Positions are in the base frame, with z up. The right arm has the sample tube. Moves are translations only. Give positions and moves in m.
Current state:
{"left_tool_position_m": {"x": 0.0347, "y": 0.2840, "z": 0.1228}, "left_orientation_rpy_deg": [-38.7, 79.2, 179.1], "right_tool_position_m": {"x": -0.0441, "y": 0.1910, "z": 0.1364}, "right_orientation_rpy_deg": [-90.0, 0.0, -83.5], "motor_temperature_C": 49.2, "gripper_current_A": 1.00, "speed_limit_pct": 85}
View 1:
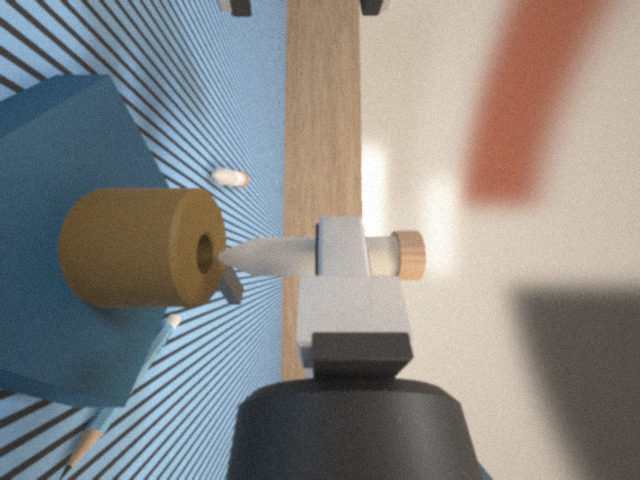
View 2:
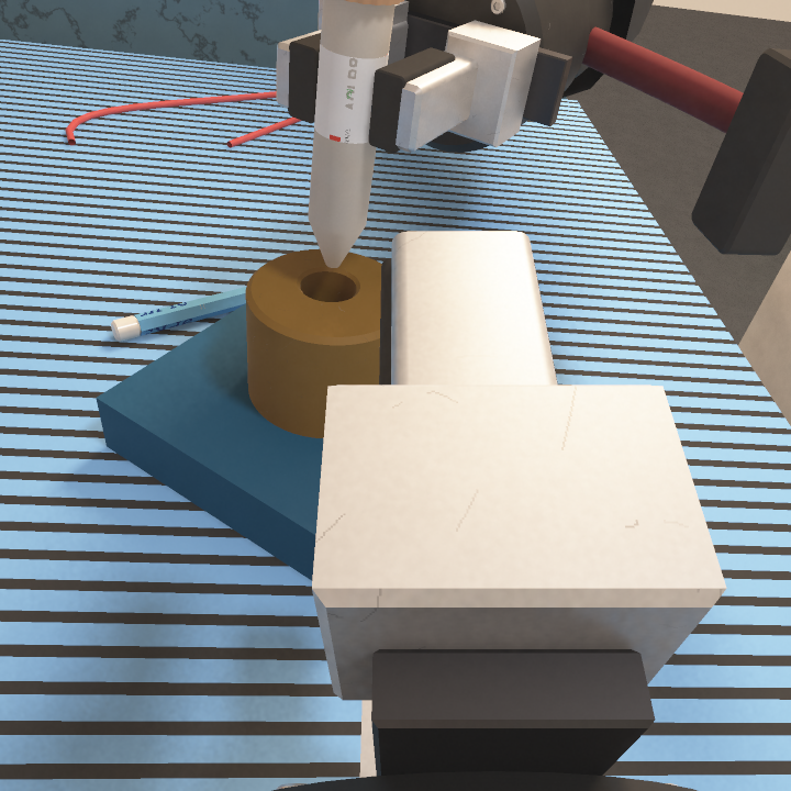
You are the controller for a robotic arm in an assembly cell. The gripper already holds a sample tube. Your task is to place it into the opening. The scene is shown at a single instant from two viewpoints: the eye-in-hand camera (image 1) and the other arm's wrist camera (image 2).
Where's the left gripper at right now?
{"x": 0.0347, "y": 0.2840, "z": 0.1228}
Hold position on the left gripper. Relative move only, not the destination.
{"x": 0.0000, "y": 0.0000, "z": 0.0000}
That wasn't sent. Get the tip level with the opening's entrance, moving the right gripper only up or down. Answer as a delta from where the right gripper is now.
{"x": 0.0000, "y": 0.0000, "z": -0.0072}
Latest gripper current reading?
1.00 A
